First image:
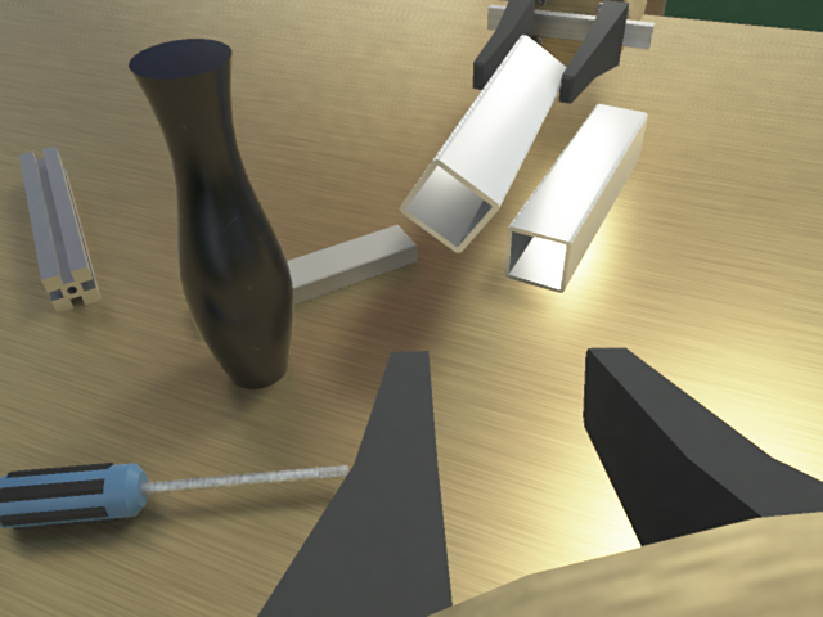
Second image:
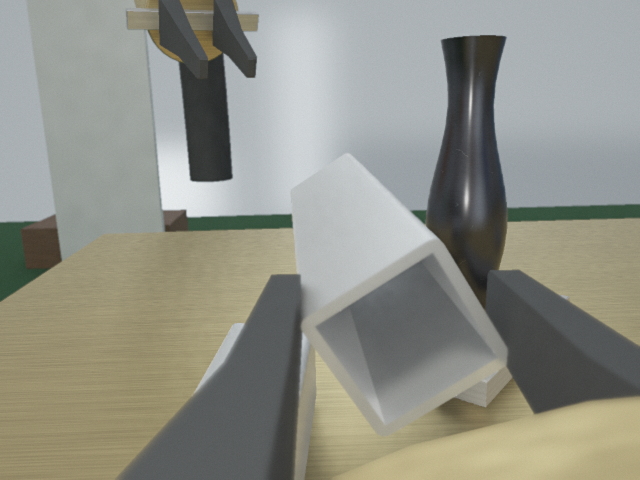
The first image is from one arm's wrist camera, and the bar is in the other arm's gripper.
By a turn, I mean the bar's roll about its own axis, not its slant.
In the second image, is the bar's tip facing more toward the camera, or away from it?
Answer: away

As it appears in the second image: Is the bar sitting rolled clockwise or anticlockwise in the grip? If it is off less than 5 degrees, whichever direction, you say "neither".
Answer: anticlockwise

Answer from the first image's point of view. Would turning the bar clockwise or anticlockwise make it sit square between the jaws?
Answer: anticlockwise

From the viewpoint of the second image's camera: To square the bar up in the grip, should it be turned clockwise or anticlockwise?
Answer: clockwise

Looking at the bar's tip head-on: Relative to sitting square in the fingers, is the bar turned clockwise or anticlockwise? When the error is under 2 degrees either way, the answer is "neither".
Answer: clockwise
